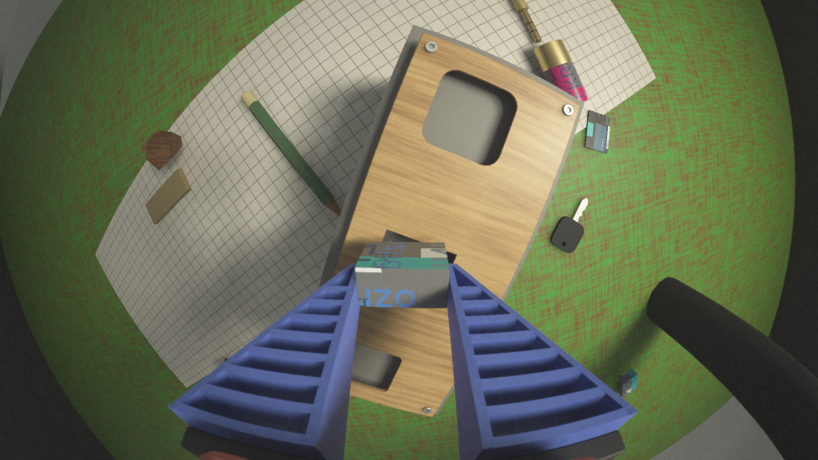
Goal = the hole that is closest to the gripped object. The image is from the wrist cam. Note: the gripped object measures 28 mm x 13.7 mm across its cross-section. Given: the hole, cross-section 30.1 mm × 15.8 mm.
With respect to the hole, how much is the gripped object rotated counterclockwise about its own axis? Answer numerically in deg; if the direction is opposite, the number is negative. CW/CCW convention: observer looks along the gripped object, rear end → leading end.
20.6
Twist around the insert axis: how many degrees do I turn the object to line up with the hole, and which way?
20.6°, clockwise
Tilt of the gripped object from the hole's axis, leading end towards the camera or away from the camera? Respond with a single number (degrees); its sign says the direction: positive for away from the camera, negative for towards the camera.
-5.4
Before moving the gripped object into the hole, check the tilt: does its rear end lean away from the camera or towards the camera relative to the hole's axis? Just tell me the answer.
Away
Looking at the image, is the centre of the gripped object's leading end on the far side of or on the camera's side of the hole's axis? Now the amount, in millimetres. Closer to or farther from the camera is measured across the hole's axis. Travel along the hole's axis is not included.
3.4 mm to the camera's side
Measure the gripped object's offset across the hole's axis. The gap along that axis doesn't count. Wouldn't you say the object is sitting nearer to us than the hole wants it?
Yes
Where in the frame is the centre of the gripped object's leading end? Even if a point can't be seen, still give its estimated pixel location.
(405, 259)
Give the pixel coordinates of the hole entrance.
(415, 259)
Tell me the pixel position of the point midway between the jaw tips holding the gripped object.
(403, 271)
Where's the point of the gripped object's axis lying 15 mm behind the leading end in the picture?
(403, 277)
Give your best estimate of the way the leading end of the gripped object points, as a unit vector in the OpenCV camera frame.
[0.04, -0.32, 0.95]
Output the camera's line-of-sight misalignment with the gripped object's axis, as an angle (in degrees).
24.2
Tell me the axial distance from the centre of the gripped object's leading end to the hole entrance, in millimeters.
8.9
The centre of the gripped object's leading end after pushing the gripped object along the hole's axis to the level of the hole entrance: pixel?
(406, 251)
